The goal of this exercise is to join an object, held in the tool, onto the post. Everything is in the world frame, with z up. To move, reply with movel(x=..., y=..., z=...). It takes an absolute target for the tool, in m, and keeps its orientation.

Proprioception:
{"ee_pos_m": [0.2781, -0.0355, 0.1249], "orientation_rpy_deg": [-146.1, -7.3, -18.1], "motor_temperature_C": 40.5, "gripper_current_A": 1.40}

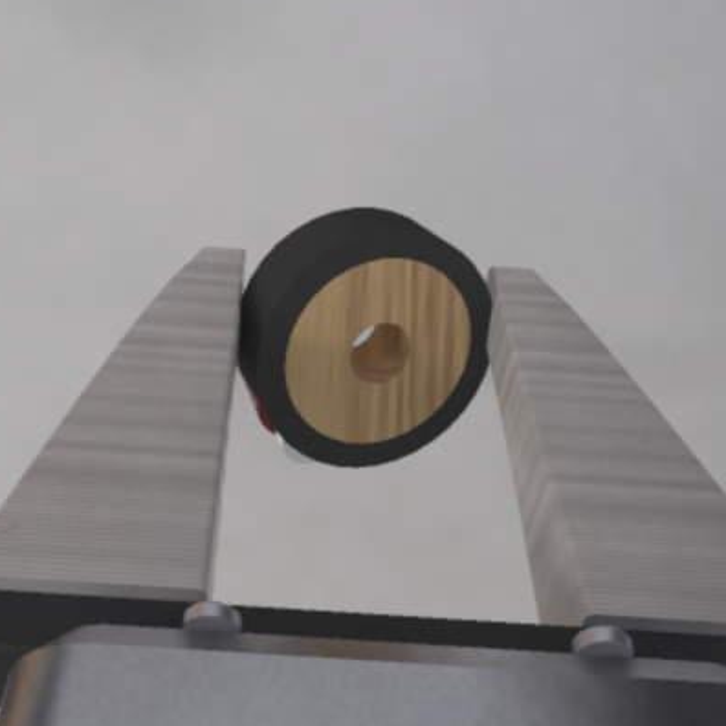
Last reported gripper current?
1.40 A
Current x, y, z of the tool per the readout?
[0.2781, -0.0355, 0.1249]
